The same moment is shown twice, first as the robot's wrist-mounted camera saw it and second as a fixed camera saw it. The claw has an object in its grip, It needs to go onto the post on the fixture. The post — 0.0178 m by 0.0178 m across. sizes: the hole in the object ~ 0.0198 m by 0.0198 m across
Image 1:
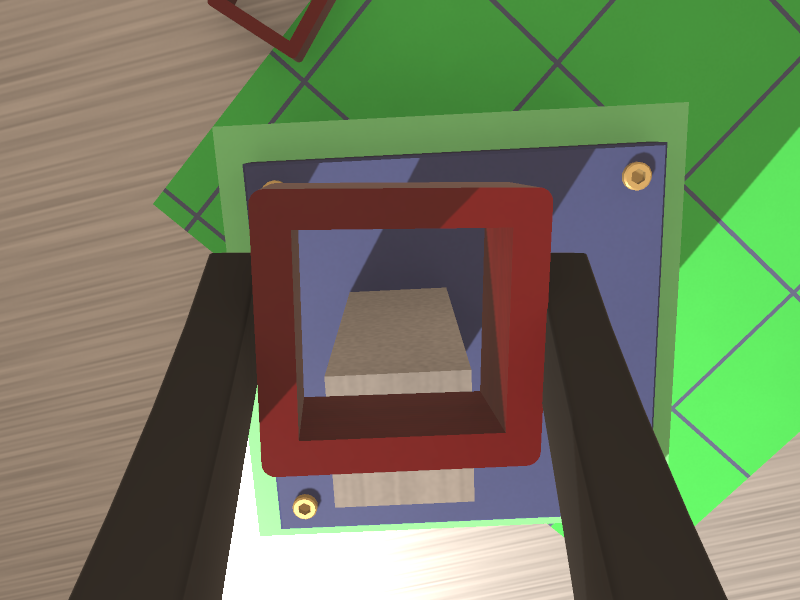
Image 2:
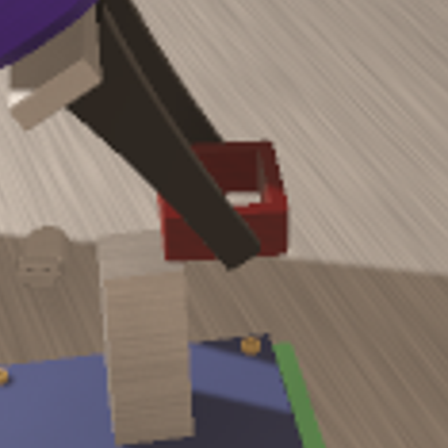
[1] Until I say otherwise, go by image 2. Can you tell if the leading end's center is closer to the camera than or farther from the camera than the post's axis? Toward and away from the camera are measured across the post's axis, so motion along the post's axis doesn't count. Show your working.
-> Image 2: leading end at (220, 221), post at (139, 252)
Image 1: leading end at (392, 308), post at (401, 440)
Let g be the gap along the axis, d the offset away from image 2's camera, and s the offset to the right in image 2
s ≈ 18.4 mm
In image 2 it looks 5.5 mm out along the axis: 0.84 g + 0.54 d - 0.02 s = 5.5
In image 1 it looks -0.8 mm across the axis (right is positive): -1.0 d + 0.06 s = -0.8
Solving: g = 5.8 mm, d = 1.9 mm
Final answer: farther

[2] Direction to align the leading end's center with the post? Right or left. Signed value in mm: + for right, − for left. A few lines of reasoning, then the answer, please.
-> Leading end at (220, 221), post at (139, 252)
Gap along the axis ≈ 5.6 mm
Pushed straight on, it lands at (221, 243)
Its miss has a component of 82.2 px right
Scale that way ≈ 4.46 px/mm
Offset = 82.2 / 4.46 = 18.4 mm
Final answer: -18.4

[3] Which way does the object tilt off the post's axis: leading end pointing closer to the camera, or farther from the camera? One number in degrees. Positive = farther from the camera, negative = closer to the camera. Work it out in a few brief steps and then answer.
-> If it were straight, the object would be seen about 58° from end-on
It's seen about 53° from end-on
Its back end leans 58 - 53 = 5° closer to the camera, so its leading end points farther from the camera
Final answer: 5

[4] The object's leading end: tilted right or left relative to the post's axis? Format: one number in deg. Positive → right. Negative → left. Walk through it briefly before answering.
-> Leading end at (220, 221)
10 mm back along its center line: (220, 184)
If it were straight, that would be at (218, 182)
The difference has a component of 1.6 px right
At about 4.51 px/mm, that's 1.6 / 4.51 = 0.4 mm
Its back end leans asin(0.4 / 10) = 2° that way, so its leading end points left
Final answer: -2

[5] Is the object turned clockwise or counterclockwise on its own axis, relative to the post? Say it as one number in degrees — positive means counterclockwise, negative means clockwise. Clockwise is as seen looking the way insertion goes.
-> -3

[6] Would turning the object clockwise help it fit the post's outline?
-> No.
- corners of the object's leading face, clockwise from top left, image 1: (261, 183), (518, 181), (509, 419), (272, 428)
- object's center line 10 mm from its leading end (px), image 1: (402, 331)
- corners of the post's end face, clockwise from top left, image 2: (96, 235), (173, 227), (184, 270), (103, 279)
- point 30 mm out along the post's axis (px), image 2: (132, 133)
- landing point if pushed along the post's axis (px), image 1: (393, 295)
